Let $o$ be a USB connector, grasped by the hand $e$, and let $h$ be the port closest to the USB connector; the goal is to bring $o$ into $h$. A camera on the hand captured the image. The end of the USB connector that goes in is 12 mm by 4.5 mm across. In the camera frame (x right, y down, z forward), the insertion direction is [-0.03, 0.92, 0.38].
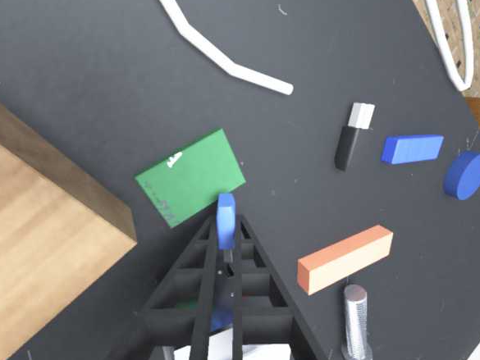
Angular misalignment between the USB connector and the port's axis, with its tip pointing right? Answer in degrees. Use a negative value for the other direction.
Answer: 3
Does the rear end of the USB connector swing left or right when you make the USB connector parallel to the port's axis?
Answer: right
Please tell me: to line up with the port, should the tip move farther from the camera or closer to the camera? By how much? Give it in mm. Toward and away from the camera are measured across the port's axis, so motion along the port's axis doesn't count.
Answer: farther, 0.1 mm
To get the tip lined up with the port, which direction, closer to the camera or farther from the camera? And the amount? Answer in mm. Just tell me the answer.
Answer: farther, 0.1 mm
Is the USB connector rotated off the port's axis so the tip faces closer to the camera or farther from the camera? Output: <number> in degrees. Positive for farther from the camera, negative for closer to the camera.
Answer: 9
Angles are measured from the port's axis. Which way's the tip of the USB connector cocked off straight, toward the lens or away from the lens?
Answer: Away
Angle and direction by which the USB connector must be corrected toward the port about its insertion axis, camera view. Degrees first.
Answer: 25° counterclockwise
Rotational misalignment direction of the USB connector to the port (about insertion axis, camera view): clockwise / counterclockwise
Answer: clockwise
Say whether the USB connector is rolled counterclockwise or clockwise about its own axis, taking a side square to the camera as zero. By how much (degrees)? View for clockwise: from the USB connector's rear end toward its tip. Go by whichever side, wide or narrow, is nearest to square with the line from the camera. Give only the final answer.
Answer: clockwise, 4°
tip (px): [228, 254]
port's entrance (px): [227, 270]
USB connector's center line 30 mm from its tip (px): [226, 214]
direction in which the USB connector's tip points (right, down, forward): [0.01, 0.85, 0.52]
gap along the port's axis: 11.6 mm
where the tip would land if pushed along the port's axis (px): [227, 270]
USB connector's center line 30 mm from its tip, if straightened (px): [228, 209]
